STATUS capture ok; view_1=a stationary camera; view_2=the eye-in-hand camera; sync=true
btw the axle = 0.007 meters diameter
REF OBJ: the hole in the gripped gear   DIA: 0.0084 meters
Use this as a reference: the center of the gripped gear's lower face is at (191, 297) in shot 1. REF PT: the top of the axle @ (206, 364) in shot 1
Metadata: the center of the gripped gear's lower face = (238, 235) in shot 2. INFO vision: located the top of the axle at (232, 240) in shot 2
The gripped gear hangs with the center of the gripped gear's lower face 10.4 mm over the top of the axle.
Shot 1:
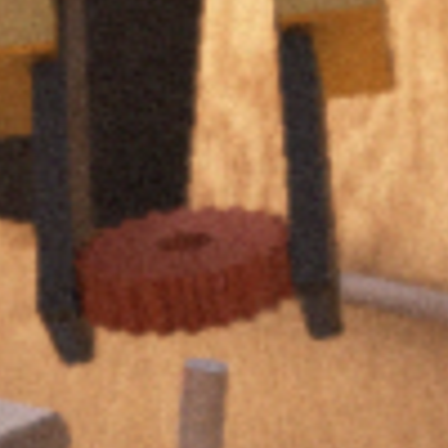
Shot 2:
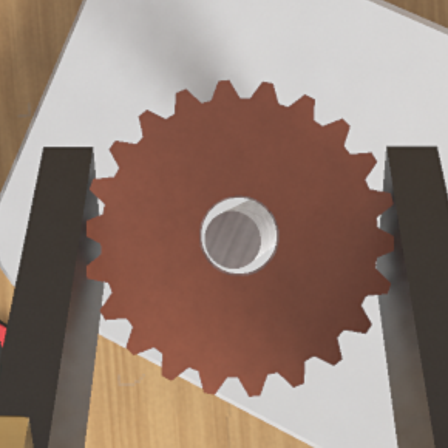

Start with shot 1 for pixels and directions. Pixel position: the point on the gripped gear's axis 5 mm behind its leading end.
(187, 265)
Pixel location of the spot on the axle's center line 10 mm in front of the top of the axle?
(211, 298)
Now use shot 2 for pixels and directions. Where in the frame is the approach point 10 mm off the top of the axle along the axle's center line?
(214, 251)
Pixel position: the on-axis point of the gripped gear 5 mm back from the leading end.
(238, 235)
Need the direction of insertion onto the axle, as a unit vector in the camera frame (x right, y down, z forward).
[0.24, 0.00, 0.97]
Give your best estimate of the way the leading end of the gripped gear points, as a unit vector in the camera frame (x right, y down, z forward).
[0.04, 0.12, 0.99]
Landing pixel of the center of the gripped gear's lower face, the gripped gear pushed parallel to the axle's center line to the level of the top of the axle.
(256, 224)
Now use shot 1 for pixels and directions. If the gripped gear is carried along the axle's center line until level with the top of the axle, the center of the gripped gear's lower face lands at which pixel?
(185, 365)
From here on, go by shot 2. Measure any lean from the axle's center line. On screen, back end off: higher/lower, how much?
Higher, 7°
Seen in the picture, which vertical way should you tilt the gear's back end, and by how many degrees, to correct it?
Down, 7°
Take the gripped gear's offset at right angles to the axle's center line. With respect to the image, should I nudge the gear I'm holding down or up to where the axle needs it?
down
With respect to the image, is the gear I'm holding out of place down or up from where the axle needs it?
up
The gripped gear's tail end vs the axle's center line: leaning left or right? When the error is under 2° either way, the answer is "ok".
Right
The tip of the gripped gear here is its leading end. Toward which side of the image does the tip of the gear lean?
Left
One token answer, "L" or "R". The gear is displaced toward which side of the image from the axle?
R
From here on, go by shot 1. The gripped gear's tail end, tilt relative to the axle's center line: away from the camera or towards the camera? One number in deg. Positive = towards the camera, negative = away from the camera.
6
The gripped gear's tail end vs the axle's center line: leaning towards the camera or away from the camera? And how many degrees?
Towards, 6°
